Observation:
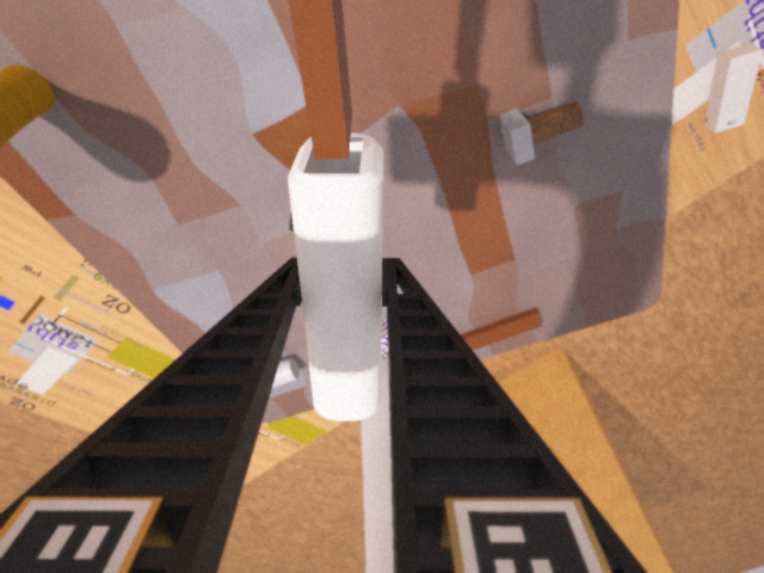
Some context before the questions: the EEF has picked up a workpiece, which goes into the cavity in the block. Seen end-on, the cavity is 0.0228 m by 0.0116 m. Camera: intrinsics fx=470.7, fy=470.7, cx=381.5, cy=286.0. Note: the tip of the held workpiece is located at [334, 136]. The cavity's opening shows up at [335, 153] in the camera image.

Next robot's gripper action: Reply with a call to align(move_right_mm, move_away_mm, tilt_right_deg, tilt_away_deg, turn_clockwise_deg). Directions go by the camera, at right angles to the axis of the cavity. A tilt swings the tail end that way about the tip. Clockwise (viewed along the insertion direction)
align(0.0, -1.4, 4, 12, 0)

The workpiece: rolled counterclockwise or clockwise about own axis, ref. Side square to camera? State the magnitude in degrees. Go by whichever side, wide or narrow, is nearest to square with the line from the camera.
Clockwise, 8 deg

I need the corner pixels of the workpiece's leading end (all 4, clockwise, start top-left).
[322, 115], [352, 114], [348, 158], [315, 160]

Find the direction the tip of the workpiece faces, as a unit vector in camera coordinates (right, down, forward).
[0.04, 0.66, 0.75]

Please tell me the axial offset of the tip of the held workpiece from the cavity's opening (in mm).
3.6 mm

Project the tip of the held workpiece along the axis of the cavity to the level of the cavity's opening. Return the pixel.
[335, 151]
